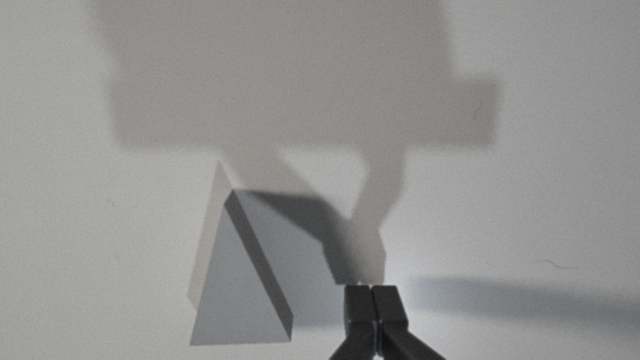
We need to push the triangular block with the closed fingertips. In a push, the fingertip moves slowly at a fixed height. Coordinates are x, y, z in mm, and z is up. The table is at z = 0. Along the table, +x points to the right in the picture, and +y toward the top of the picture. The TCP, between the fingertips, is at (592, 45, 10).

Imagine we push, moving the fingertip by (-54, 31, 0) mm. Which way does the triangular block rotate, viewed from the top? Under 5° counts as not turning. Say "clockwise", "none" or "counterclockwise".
counterclockwise
